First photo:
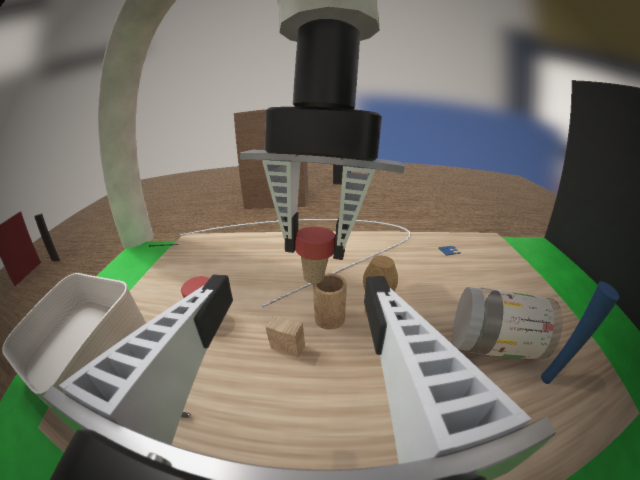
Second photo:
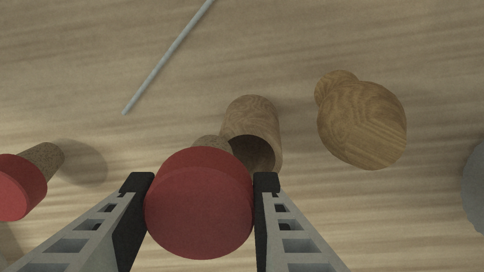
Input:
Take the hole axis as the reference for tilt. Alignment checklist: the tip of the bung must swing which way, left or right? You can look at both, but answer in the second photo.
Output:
right

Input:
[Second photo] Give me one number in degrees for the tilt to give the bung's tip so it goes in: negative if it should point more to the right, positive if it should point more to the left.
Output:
-3°

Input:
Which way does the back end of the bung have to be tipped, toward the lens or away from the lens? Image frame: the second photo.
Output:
Away from the lens

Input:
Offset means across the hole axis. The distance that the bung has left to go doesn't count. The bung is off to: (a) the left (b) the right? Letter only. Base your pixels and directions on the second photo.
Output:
a
